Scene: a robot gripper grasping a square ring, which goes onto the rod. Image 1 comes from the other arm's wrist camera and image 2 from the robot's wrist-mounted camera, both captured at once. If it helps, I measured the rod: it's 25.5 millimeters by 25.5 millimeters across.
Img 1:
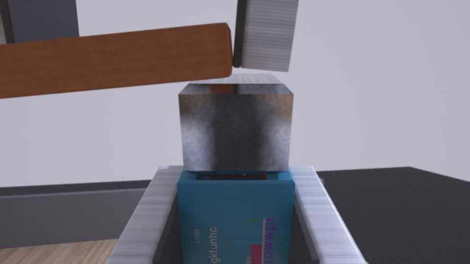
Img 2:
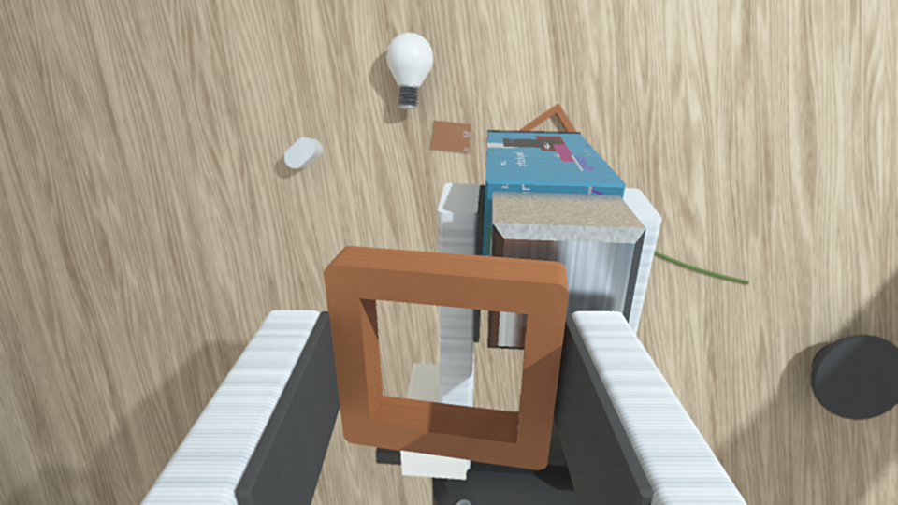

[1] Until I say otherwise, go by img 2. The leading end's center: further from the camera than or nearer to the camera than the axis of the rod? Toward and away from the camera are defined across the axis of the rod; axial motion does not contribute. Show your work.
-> Img 2: leading end at [449, 347], rod at [562, 297]
Img 1: leading end at [148, 73], rod at [235, 77]
Let g be the gap along the axis, d the offset away from img 2's camera, and s the offset to the right in img 2
s ≈ -20.4 mm
In img 2 it looks 4.0 mm out along the axis: 0.5 g + 0.84 d + 0.2 s = 4.0
In img 1 it looks 1.0 mm out along the axis: 0.99 g - 0.12 d + 0.01 s = 1.0
Solving: g = 2.2 mm, d = 8.3 mm
Final answer: Further
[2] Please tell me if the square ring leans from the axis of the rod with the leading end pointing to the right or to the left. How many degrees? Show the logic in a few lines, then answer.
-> Leading end at [449, 347]
10 mm back along its center line: [439, 383]
If it were straight, that would be at [444, 382]
The difference has a component of 5.6 px to the left
At about 6.04 px/mm, that's 5.6 / 6.04 = 0.9 mm
Its tail end leans asin(0.9 / 10) = 5° that way, so its leading end points to the right
Final answer: Right, 5 degrees
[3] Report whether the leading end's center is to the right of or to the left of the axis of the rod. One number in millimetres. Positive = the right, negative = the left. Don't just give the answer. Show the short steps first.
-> Leading end at [449, 347], rod at [562, 297]
Gap along the axis ≈ 2.2 mm
Pushed straight on, it lands at [450, 340]
Its miss has a component of 113.5 px to the left
Scale that way ≈ 5.55 px/mm
Offset = 113.5 / 5.55 = 20.5 mm
Final answer: -20.5
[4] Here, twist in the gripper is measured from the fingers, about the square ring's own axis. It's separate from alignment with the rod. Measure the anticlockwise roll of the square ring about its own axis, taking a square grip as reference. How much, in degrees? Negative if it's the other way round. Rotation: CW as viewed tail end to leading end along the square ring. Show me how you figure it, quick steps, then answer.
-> Across its leading end, its midline runs from [350, 336] to [555, 358]
Square in the fingers, that would run from [350, 336] to [555, 358]
So it's rolled about 0°
Final answer: 0
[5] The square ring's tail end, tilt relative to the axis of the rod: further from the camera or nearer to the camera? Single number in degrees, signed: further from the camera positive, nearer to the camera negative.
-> 1
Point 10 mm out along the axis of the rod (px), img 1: [235, 37]
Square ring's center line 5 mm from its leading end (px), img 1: [143, 50]
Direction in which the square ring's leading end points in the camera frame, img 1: [0.09, 0.93, 0.35]
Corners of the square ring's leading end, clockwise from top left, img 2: [340, 244], [567, 261], [546, 438], [357, 413]
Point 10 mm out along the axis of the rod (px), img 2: [570, 328]
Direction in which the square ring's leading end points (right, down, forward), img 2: [0.17, -0.42, 0.89]
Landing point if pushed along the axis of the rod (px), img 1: [149, 83]
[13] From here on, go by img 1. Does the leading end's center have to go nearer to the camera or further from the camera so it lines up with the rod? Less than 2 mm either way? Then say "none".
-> Further
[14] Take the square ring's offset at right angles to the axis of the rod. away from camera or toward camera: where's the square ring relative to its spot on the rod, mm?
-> toward camera, 7.0 mm
